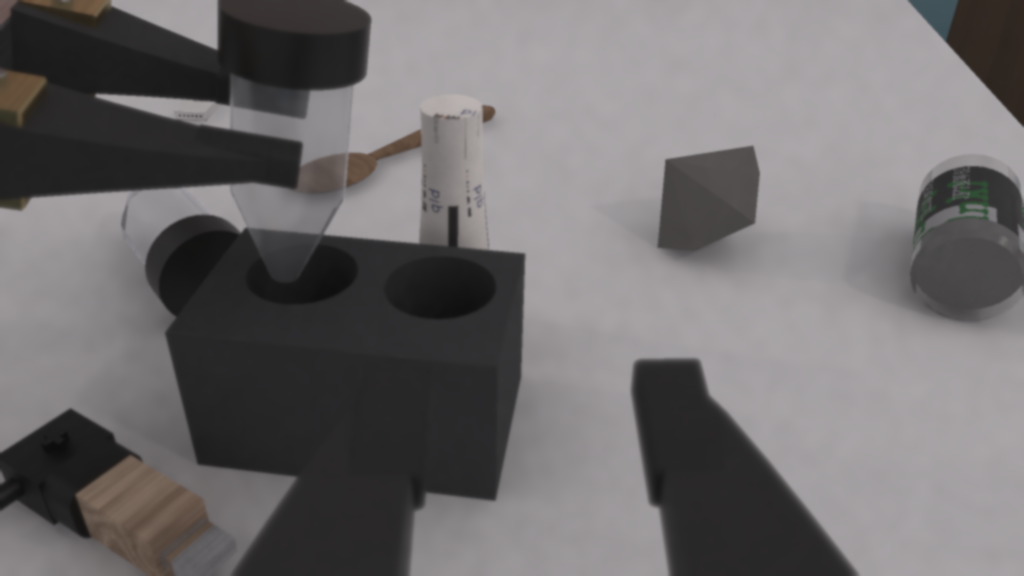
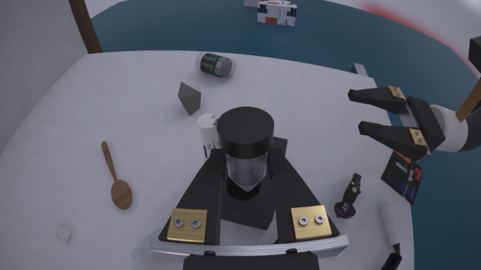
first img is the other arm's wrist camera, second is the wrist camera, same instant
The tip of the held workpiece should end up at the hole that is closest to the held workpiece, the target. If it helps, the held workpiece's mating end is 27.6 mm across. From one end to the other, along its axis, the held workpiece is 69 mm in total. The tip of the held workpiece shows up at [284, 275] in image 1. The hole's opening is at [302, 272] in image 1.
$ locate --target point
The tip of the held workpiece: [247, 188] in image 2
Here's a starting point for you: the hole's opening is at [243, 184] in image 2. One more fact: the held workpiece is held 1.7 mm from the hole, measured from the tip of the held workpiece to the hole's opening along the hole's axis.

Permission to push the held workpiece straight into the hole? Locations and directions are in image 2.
Not yet. Swing the held workpiece's top 2° to the right and 9° nearer to the camera, pivoting on its tip. Shift the held workpiece 0.0036 m to the left and 0.0040 m further from the camera. Then slide it straight in.
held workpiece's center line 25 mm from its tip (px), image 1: [288, 189]
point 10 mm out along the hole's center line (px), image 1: [298, 240]
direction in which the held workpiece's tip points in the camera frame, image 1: [-0.17, 0.84, 0.51]
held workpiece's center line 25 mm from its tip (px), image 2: [247, 169]
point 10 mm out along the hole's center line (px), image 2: [243, 179]
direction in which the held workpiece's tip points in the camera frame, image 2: [0.04, 0.74, 0.67]
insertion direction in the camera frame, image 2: [0.00, 0.63, 0.78]
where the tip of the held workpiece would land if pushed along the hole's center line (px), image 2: [247, 188]
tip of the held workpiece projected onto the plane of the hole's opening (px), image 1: [285, 280]
